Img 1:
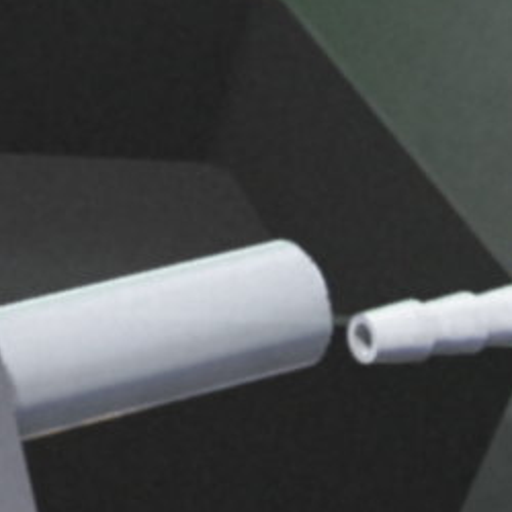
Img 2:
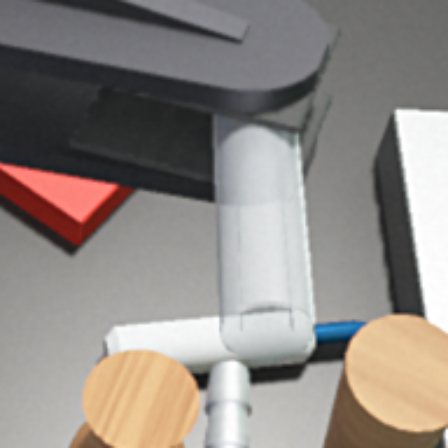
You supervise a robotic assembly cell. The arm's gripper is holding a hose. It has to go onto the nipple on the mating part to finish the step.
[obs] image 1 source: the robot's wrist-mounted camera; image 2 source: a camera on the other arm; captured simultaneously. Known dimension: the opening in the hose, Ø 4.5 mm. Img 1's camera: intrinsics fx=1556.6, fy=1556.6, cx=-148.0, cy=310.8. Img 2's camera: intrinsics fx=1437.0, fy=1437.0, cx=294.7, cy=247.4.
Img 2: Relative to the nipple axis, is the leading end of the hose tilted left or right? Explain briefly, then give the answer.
Leading end at [267, 334]
20 mm back along its center line: [258, 174]
If it were straight, that would be at [268, 161]
The difference has a component of 10.3 px left
At about 10.35 px/mm, that's 10.3 / 10.35 = 1.0 mm
Its rear end leans asin(1.0 / 20) = 3° that way, so its leading end points right
Final answer: right
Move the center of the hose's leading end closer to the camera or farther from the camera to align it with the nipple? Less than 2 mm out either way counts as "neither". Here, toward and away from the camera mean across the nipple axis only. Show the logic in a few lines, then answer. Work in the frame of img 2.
Img 2: leading end at [267, 334], nipple at [229, 371]
Img 1: leading end at [297, 302], nipple at [362, 338]
Let g be the gap along the axis, d the offset away from img 2's camera, and s the offset to the right in img 2
s ≈ 3.3 mm
In img 2 it looks 3.3 mm out along the axis: 0.84 g - 0.54 d + 0.01 s = 3.3
In img 1 it looks 3.7 mm out along the axis: 0.84 g + 0.42 d + 0.35 s = 3.7
Solving: g = 3.4 mm, d = -0.8 mm
Final answer: neither
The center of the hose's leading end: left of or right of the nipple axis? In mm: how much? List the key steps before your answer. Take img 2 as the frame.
Leading end at [267, 334], nipple at [229, 371]
Gap along the axis ≈ 3.4 mm
Pushed straight on, it lands at [267, 367]
Its miss has a component of 38.3 px right
Scale that way ≈ 11.57 px/mm
Offset = 38.3 / 11.57 = 3.3 mm
Final answer: right, 3.3 mm
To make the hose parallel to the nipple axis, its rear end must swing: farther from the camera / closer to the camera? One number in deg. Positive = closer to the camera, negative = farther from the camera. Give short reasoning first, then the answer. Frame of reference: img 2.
Leading end at [267, 334]
20 mm back along its center line: [258, 174]
If it were straight, that would be at [268, 161]
The difference has a component of 11.9 px farther from the camera
At about 6.73 px/mm, that's 11.9 / 6.73 = 1.8 mm
Its rear end leans asin(1.8 / 20) = 5° that way, so its leading end points closer to the camera
Final answer: 5
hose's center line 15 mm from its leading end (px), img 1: [90, 354]
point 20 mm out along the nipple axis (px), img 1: [83, 380]
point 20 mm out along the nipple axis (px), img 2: [233, 193]
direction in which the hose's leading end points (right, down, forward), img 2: [0.06, 0.74, -0.67]
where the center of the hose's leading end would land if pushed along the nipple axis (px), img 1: [341, 296]
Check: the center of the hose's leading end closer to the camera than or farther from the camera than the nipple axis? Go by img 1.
farther
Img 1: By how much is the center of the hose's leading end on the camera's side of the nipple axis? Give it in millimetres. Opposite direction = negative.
-1.6
